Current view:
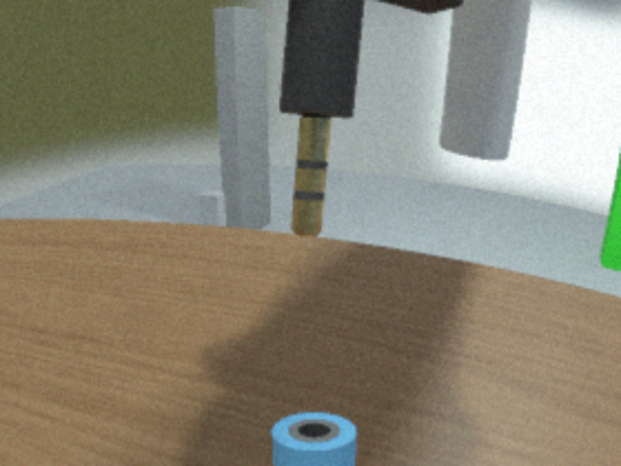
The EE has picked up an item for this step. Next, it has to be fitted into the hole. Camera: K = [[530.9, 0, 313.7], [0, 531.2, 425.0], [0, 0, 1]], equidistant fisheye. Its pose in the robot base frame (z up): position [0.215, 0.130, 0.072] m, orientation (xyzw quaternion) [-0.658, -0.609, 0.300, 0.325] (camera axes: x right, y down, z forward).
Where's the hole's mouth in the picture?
[314, 430]

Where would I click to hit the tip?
[305, 234]

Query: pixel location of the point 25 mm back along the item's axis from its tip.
[324, 21]

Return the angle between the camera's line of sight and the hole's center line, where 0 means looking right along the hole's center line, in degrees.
63.4°

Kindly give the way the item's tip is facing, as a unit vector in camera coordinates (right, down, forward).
[-0.08, 0.87, 0.49]

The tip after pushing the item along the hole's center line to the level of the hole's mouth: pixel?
[306, 421]

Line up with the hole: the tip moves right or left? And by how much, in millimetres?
right, 0.9 mm

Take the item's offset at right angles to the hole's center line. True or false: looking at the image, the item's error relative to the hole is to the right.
False

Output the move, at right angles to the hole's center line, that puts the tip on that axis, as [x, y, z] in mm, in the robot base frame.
[2.7, 0.8, 0.5]

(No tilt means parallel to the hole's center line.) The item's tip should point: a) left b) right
b

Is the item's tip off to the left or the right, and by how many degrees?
The left, 4.8°

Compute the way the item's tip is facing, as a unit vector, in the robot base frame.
[0.13, -0.09, -0.99]

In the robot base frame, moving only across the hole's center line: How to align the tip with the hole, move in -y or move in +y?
+y

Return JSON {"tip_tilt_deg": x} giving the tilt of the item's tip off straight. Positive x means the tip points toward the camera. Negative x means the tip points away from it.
{"tip_tilt_deg": -3.4}

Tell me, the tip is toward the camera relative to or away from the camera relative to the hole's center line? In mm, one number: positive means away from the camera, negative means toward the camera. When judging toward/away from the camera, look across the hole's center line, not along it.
+2.7

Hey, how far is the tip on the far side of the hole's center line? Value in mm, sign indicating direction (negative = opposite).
+2.7

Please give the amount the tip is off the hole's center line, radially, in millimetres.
2.8 mm
